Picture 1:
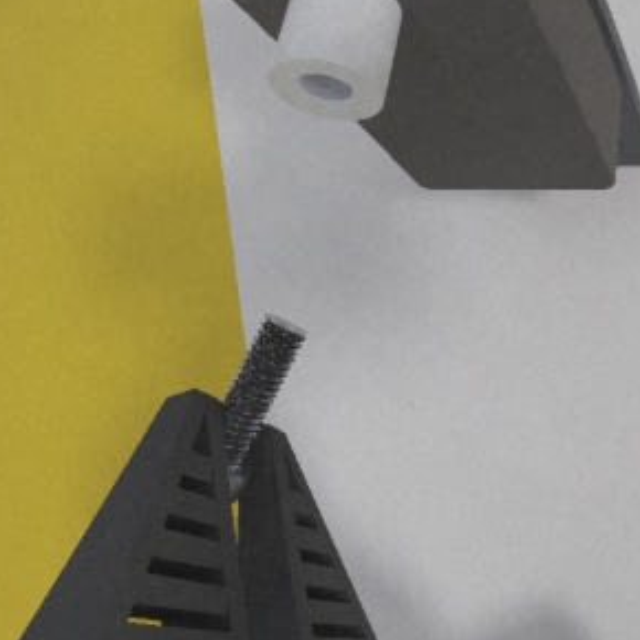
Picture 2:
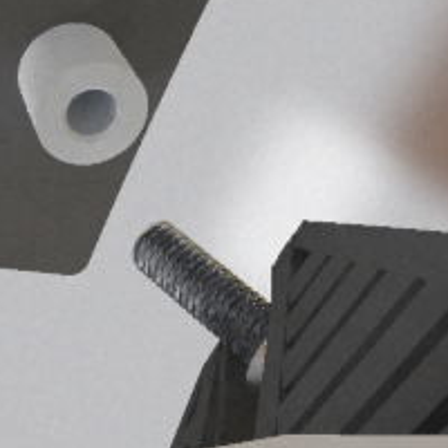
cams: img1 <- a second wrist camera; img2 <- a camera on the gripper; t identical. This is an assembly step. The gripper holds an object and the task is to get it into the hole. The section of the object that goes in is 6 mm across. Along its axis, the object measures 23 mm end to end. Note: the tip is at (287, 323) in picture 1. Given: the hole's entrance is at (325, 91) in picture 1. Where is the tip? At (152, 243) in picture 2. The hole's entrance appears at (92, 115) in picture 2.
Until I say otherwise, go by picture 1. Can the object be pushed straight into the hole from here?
No. Swing the object's tail end 11° right and 17° towards the camera, pivoting on its tip. Shift the object 2.9 mm left and 0.5 mm away from the camera. Then push it straight in.
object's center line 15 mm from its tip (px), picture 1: (232, 430)
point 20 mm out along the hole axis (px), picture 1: (288, 229)
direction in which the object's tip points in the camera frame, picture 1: [0.44, -0.90, -0.03]
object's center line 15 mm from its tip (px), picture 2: (252, 328)
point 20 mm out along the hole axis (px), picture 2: (135, 196)
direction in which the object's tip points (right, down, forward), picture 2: [-0.70, -0.56, 0.44]
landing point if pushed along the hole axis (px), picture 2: (79, 102)
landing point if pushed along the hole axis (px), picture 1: (346, 94)
